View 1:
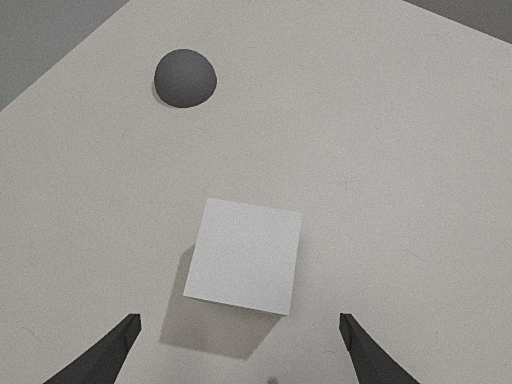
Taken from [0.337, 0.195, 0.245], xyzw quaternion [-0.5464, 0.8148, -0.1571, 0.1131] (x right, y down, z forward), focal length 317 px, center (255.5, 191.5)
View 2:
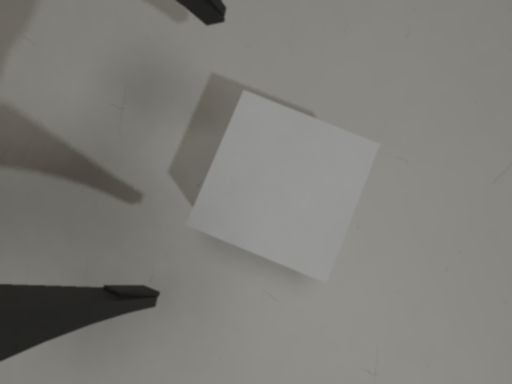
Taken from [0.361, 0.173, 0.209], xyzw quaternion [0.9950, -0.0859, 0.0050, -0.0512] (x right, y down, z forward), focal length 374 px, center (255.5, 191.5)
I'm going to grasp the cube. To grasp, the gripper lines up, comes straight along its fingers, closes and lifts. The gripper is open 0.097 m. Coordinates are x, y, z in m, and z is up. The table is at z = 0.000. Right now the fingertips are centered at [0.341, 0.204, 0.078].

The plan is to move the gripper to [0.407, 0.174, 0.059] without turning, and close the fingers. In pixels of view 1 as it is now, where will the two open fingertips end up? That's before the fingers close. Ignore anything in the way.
[172, 198] and [326, 197]

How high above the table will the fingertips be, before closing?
0.059 m

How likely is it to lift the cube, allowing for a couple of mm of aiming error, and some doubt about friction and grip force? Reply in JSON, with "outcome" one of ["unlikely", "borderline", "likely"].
{"outcome": "unlikely"}

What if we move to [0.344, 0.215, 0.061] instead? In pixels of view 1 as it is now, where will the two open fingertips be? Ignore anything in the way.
[132, 324] and [312, 324]

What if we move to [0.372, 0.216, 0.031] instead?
[138, 281] and [285, 281]
